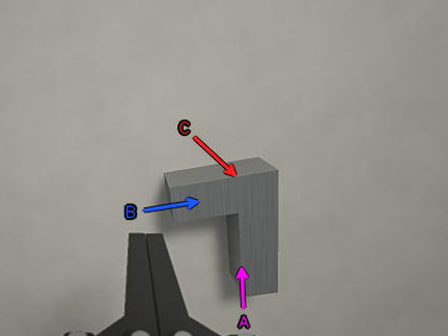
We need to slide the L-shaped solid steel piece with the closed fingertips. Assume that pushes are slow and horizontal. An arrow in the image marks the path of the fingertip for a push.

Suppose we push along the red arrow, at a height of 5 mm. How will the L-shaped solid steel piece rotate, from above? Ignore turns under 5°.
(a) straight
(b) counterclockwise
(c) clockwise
c
